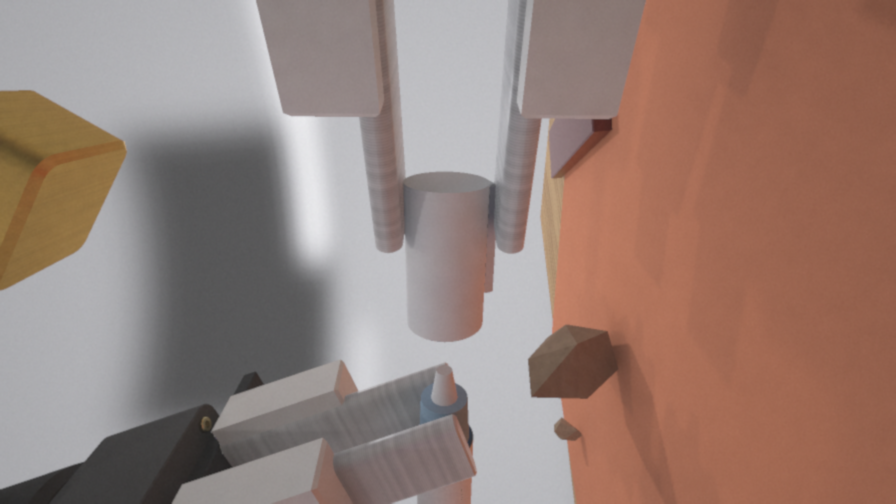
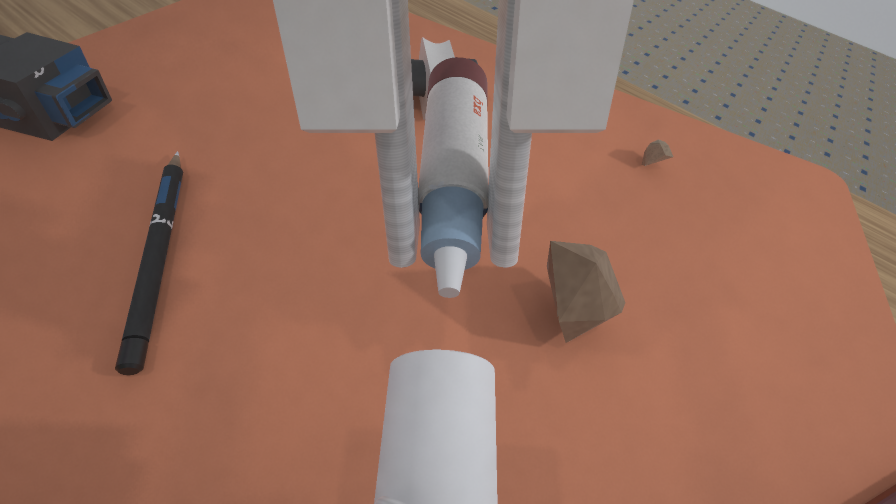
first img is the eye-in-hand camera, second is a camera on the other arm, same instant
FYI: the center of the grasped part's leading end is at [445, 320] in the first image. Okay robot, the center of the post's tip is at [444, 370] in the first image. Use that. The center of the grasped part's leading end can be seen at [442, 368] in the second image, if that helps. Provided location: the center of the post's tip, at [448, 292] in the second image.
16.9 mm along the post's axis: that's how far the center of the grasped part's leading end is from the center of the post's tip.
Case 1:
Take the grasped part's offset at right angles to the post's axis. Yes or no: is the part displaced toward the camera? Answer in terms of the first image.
Yes

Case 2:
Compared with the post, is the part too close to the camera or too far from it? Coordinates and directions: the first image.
Too close

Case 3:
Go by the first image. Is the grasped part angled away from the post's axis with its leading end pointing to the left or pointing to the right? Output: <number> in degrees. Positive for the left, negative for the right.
0.4
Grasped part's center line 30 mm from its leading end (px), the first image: [446, 215]
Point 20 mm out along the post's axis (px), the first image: [444, 309]
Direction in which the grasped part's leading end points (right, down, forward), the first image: [-0.02, 0.92, 0.39]
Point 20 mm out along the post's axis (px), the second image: [445, 383]
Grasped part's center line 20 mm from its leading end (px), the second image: [436, 482]
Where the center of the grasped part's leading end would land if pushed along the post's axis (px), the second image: [446, 292]
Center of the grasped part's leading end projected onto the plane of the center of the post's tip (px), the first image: [444, 371]
